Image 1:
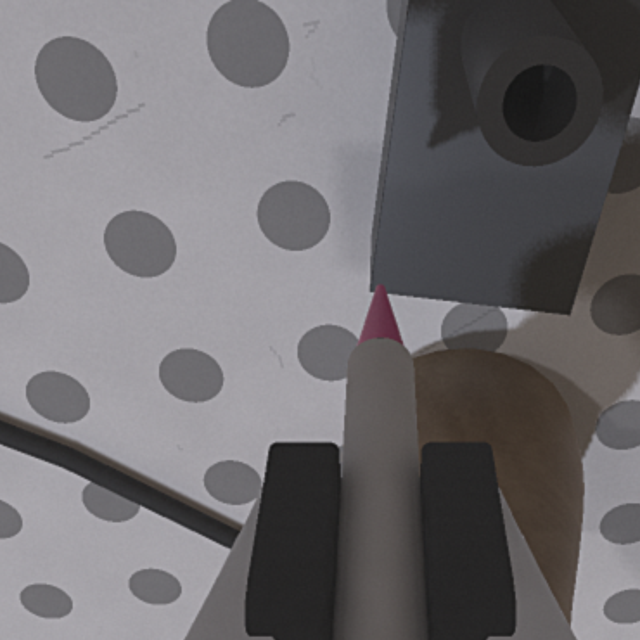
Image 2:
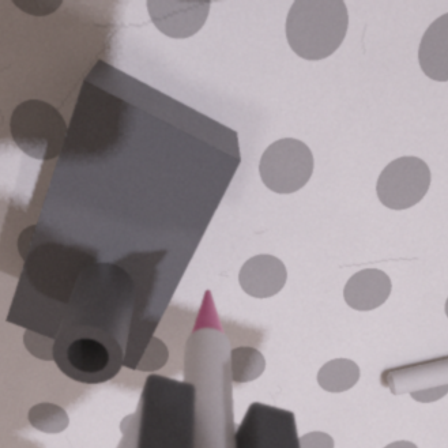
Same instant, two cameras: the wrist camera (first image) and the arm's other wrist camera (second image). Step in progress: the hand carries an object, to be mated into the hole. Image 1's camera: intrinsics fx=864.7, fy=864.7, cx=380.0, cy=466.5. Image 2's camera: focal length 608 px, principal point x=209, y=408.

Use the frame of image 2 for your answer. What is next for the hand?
Move the object 2.06 cm left and 1.93 cm to the far side. Then push it straight in.
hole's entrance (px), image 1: x=539, y=104
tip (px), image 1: x=380, y=288
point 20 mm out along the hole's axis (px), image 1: x=569, y=168
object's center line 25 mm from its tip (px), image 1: x=380, y=401
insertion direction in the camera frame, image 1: [0.00, -0.63, 0.78]
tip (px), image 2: x=207, y=292
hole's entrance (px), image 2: x=88, y=355
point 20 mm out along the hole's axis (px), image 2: x=70, y=420
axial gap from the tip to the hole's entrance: 0.18 cm
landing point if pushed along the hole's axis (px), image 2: x=207, y=287
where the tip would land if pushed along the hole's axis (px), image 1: x=380, y=282

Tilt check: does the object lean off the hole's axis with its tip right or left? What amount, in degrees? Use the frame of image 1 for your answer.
0°
